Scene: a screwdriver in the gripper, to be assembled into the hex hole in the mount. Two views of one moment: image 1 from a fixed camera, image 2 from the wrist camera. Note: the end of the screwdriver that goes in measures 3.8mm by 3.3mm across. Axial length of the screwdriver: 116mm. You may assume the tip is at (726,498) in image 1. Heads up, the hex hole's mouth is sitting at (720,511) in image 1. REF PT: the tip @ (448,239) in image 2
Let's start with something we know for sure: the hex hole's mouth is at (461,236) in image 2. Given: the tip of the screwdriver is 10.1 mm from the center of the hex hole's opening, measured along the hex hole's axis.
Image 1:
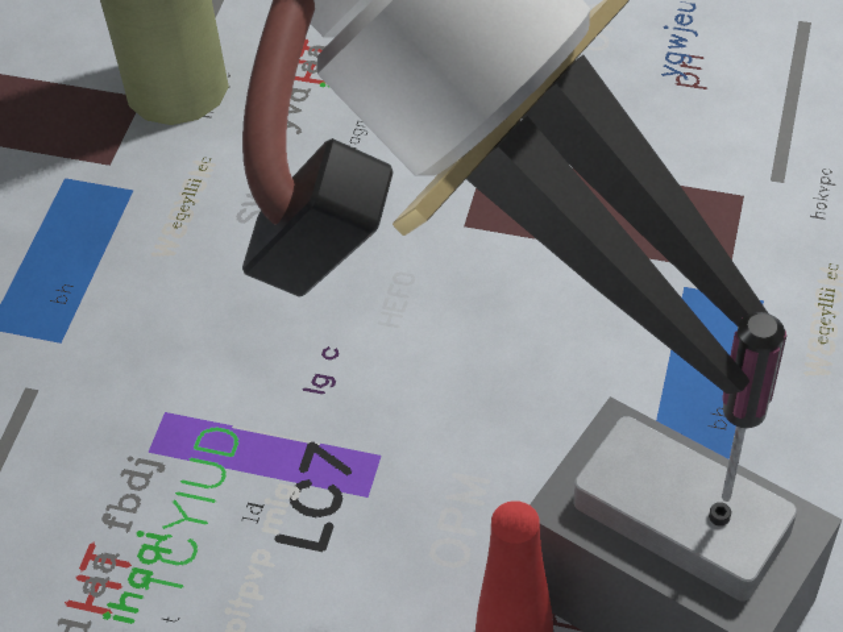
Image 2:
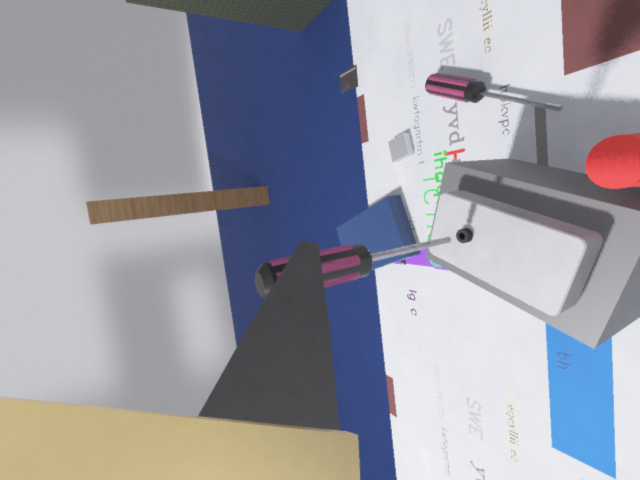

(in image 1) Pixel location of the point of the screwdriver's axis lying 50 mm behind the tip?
(740,430)

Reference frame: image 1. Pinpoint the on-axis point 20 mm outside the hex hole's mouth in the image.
(726,485)

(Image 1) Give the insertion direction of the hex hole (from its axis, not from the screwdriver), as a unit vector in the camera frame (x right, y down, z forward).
[0.04, 0.60, 0.80]

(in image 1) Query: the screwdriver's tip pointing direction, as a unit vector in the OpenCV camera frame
[0.04, 0.60, 0.80]

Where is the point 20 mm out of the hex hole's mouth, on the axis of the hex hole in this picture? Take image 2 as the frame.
(438,241)

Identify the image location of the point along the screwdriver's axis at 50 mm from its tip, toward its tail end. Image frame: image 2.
(383,255)

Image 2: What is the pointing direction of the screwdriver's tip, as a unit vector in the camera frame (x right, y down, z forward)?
[0.85, -0.16, 0.50]

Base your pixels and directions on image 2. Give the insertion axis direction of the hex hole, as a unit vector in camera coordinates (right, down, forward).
[0.85, -0.16, 0.50]

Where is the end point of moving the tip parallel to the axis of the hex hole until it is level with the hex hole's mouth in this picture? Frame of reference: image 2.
(460,236)

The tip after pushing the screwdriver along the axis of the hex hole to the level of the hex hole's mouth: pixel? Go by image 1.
(723,510)

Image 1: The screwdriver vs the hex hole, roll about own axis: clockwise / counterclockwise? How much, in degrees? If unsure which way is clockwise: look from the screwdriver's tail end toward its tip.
Unclear from this view: probably between 15 deg clockwise and 22 deg counterclockwise. A closer look or another angle would help.
